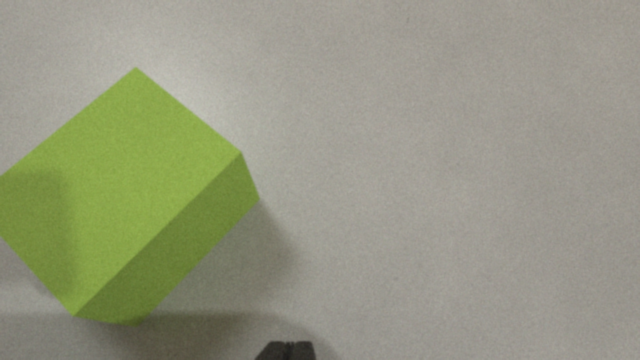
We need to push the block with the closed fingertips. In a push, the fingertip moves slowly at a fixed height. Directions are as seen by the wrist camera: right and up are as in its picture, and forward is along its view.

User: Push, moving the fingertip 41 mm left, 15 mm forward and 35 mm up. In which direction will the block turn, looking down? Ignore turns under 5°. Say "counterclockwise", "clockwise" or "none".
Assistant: none
